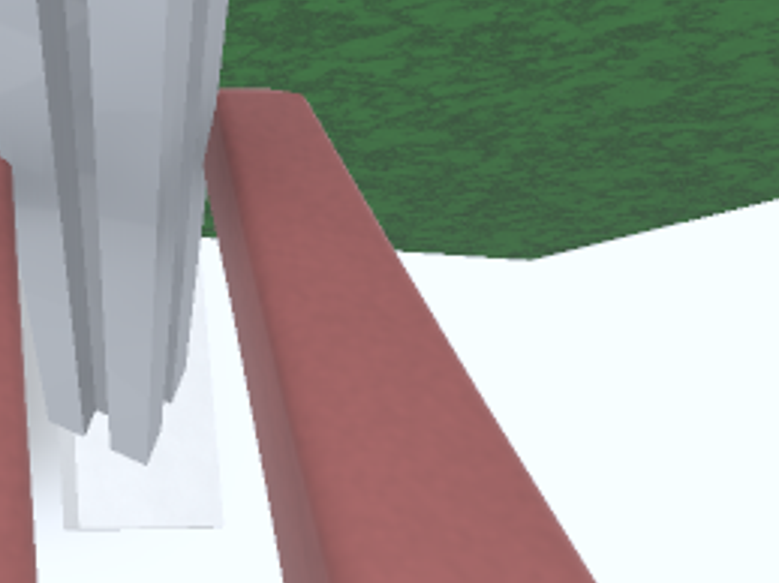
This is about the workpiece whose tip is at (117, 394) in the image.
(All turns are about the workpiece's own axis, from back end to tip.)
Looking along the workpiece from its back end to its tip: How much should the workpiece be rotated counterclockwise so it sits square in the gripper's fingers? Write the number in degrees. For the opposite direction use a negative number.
26
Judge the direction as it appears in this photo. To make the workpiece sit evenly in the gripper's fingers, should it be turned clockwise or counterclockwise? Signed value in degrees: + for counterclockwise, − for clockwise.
26
